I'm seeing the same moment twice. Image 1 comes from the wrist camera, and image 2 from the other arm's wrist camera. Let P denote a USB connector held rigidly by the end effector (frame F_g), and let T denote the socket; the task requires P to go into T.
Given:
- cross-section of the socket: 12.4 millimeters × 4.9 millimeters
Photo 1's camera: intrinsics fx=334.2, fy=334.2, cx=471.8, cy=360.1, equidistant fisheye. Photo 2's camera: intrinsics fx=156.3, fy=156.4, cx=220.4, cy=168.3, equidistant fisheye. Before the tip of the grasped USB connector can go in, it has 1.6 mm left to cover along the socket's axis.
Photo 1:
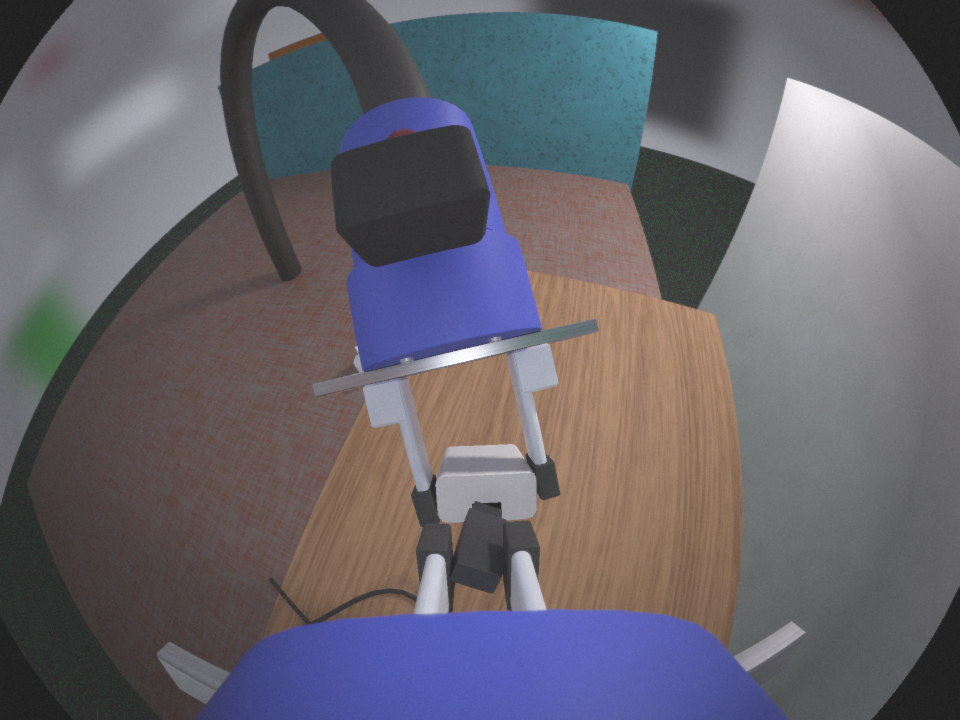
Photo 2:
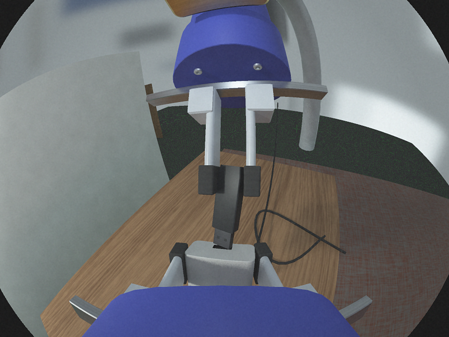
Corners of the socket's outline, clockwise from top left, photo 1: x=471, y=503, x=501, y=502, x=501, y=512, x=472, y=513
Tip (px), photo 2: x=222, y=245
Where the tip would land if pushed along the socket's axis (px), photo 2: x=222, y=247
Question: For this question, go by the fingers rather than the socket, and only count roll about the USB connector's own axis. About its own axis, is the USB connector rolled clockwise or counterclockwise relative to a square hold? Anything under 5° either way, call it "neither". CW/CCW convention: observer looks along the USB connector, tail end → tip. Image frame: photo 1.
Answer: Clockwise
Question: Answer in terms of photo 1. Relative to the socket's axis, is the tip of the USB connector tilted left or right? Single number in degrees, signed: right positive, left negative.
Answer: 7
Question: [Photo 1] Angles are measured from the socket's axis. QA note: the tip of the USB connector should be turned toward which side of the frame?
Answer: Left
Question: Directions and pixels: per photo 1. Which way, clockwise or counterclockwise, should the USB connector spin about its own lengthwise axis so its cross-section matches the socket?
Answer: Counterclockwise
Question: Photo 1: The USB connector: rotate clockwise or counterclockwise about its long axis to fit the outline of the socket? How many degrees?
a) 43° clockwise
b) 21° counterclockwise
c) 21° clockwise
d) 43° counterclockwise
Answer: b
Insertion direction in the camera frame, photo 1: [-0.02, 0.03, 1.00]
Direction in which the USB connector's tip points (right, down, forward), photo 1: [0.10, 0.03, 0.99]
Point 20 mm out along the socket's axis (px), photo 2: x=222, y=218
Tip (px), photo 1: x=486, y=509
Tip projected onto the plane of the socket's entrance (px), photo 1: x=486, y=508
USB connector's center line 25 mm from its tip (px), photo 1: x=482, y=537
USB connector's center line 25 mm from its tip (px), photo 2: x=227, y=209
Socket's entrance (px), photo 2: x=222, y=247
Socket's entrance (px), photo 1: x=486, y=508
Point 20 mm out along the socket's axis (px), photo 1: x=489, y=529
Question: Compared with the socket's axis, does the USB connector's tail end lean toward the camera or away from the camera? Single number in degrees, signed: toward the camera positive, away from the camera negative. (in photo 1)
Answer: 1
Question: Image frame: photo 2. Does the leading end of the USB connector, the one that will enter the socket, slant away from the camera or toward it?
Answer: away
